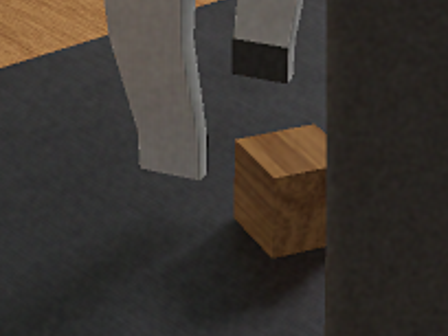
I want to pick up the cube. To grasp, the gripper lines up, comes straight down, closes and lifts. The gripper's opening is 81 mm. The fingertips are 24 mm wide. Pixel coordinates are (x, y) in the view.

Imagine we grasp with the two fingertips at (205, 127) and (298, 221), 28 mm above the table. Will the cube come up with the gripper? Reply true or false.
true
